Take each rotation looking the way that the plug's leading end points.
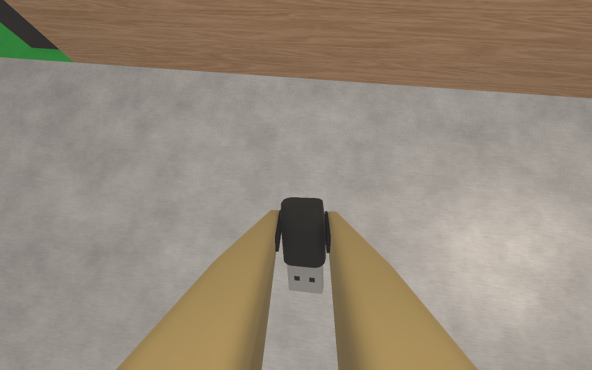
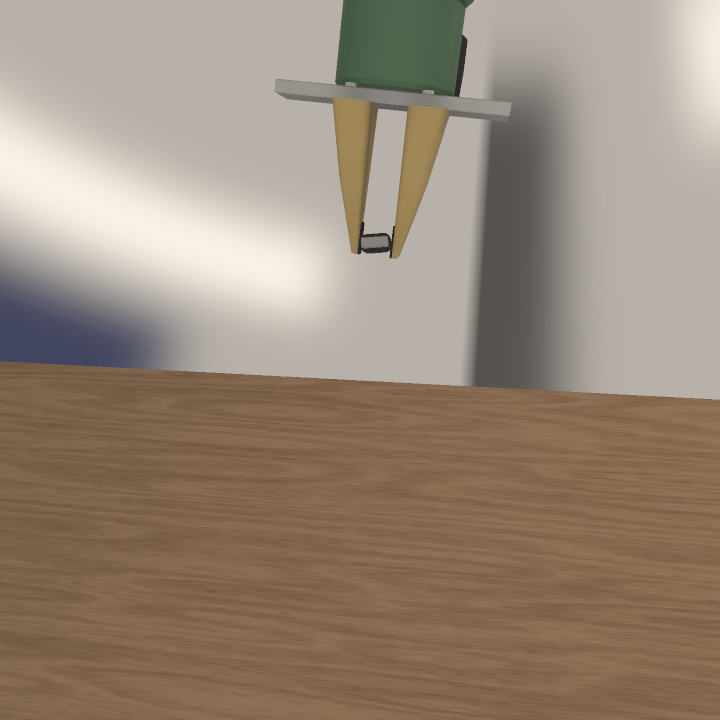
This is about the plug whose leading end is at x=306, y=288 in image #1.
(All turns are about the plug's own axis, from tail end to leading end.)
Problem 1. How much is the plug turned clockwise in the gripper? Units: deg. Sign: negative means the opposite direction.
11
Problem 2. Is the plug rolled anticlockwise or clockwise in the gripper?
clockwise
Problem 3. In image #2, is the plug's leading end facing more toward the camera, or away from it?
toward
